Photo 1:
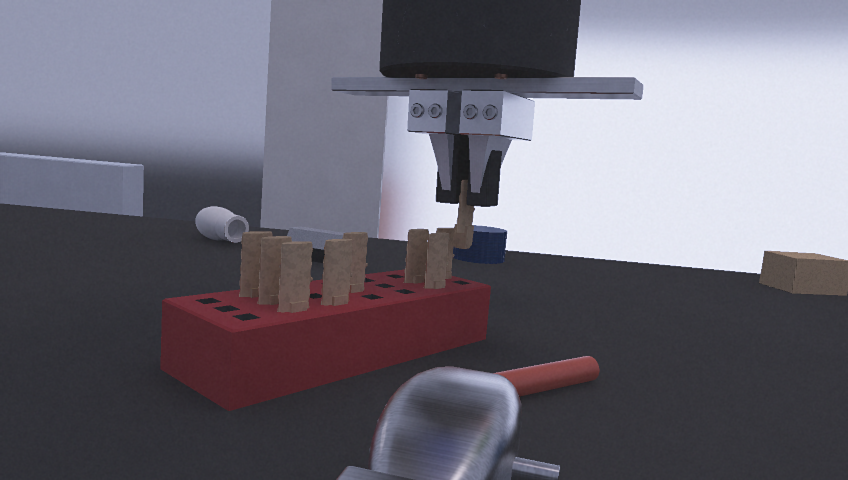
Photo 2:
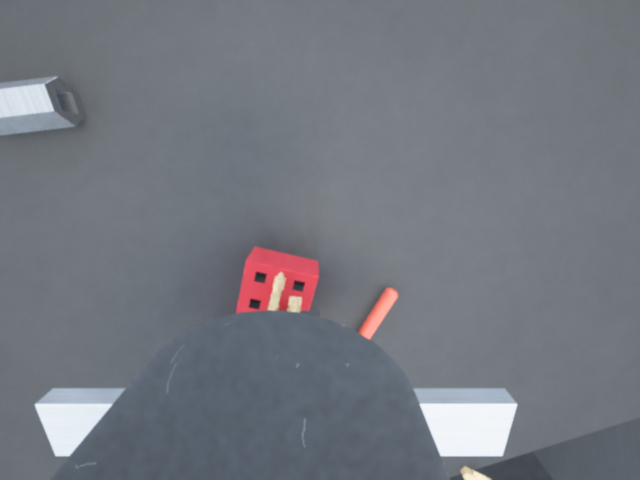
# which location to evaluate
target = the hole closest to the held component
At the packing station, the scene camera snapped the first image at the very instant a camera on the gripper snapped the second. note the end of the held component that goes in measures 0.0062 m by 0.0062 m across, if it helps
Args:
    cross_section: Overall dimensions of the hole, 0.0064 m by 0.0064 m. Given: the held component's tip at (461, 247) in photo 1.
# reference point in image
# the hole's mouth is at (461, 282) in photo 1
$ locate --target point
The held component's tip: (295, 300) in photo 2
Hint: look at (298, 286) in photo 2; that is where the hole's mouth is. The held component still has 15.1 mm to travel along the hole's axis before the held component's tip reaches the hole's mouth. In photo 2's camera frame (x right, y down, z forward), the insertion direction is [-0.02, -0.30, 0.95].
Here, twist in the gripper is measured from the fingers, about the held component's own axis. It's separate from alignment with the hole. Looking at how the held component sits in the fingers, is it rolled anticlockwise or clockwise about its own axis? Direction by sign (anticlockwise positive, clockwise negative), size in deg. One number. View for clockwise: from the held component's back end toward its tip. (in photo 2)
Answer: -4
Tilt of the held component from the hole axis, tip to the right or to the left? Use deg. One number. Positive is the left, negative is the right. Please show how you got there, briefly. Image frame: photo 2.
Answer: Tip at (295, 300)
10 mm back along its center line: (294, 310)
If it were straight, that would be at (294, 310)
The difference has a component of 0.5 px to the right
At about 2.04 px/mm, that's 0.5 / 2.04 = 0.2 mm
Its back end leans asin(0.2 / 10) = 1° that way, so its tip points to the left
Answer: +1
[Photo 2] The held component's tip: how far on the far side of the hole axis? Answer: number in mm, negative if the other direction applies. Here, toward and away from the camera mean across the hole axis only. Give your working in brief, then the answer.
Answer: Photo 2: tip at (295, 300), hole at (298, 286)
Photo 1: tip at (461, 247), hole at (461, 282)
Let g be the gap along the axis, d the offset away from photo 2's camera, and s the offset to the right in photo 2
s ≈ -0.8 mm
In photo 2 it looks 7.7 mm out along the axis: 0.46 g + 0.89 d + 0.01 s = 7.7
In photo 1 it looks 14.8 mm out along the axis: 0.98 g - 0.17 d - 0.1 s = 14.8
Solving: g = 15.2 mm, d = 0.8 mm
Answer: +0.8
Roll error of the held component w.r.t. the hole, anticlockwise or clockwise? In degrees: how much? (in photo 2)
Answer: anticlockwise, 11 deg
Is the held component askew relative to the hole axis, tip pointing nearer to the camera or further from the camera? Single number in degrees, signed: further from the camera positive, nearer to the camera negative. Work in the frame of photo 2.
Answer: 0
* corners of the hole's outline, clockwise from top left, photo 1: (450, 281), (460, 280), (471, 283), (462, 284)
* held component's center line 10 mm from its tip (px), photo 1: (464, 224)
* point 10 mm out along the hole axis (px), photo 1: (463, 259)
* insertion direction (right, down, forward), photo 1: [-0.08, 0.99, 0.14]
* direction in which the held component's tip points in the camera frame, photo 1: [-0.11, 0.98, 0.15]
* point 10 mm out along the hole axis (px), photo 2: (297, 294)
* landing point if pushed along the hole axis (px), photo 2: (297, 287)
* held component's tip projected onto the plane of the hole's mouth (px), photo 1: (458, 282)
